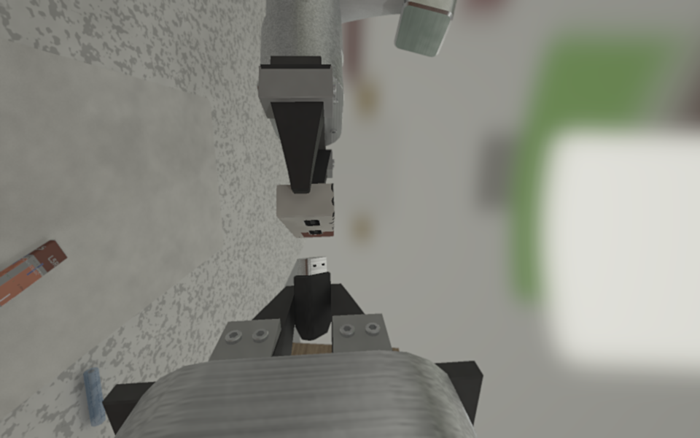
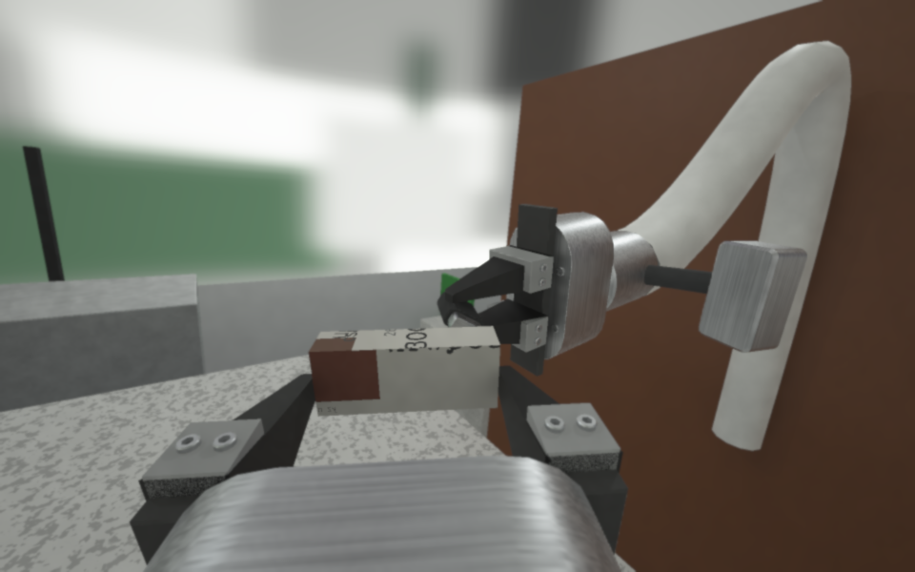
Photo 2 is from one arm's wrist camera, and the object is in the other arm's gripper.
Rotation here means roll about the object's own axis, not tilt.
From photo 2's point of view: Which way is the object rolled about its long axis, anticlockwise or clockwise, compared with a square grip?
clockwise

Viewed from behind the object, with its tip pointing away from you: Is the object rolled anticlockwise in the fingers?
yes

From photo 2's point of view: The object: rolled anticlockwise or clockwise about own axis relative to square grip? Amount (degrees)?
clockwise, 32°

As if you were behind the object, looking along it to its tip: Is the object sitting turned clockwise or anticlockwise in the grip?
anticlockwise
